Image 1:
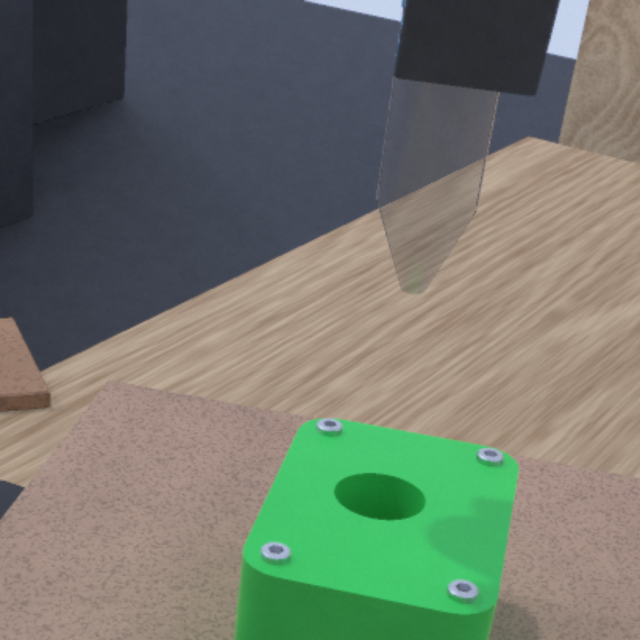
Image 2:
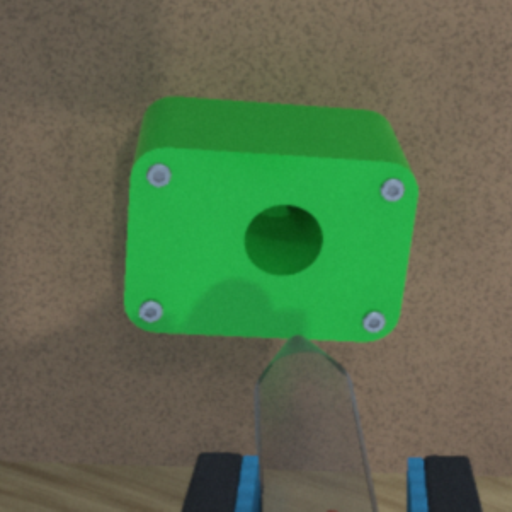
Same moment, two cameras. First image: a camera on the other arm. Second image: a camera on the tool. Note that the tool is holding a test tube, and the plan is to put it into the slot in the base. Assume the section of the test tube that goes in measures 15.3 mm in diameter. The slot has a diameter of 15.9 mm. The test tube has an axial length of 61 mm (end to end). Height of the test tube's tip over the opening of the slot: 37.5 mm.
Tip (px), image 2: (297, 344)
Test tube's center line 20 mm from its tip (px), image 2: (307, 421)

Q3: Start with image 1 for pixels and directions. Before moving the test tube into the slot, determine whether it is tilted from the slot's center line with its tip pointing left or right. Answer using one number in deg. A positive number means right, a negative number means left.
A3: 0
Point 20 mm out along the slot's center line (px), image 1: (397, 390)
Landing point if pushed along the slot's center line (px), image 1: (378, 495)
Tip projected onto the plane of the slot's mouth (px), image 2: (283, 239)
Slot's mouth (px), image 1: (379, 496)
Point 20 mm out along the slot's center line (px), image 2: (290, 291)
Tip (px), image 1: (412, 289)
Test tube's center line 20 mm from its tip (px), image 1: (433, 161)
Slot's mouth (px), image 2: (283, 240)
